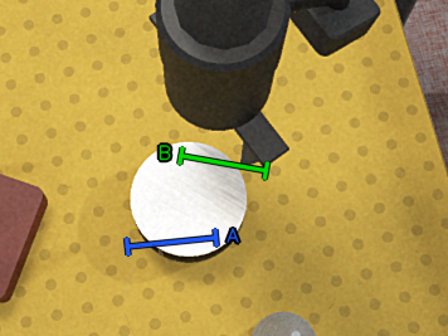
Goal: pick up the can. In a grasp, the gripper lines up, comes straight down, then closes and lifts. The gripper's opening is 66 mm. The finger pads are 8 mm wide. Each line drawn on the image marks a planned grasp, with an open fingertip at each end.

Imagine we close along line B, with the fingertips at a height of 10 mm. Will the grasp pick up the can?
No.
